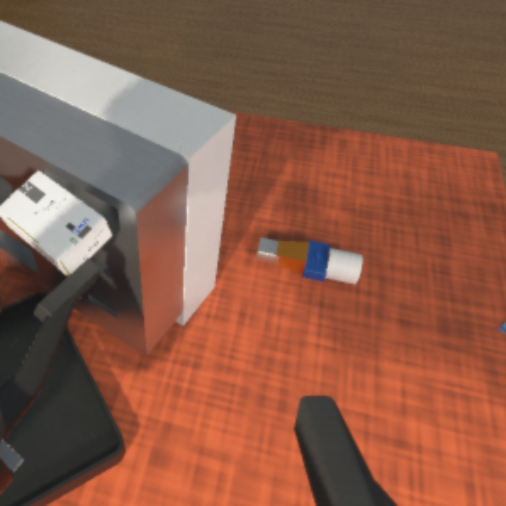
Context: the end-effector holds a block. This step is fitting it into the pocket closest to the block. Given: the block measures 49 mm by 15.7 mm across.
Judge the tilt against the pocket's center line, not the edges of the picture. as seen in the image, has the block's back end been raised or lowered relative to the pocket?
it's been lowered.
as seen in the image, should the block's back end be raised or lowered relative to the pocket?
it should be raised.
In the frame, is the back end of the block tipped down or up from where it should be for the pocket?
down
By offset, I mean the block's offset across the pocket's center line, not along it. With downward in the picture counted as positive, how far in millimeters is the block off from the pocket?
-1.4 mm
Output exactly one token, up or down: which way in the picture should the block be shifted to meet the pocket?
down
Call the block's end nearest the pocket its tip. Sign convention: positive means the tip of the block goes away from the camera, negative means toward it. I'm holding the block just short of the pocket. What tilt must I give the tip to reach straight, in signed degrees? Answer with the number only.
14.0
